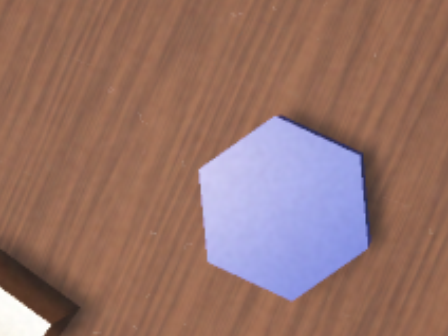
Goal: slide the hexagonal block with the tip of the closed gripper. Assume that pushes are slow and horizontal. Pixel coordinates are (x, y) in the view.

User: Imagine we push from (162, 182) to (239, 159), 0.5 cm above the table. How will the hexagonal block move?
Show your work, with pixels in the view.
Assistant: In the view, it goes mostly right.
The center of mass is at (287, 206).
The push's line passes above the center of mass.
Pushing right, above the center of mass, turns it clockwise.
Answer: It slides, and turns clockwise by about 15° (seen from above).
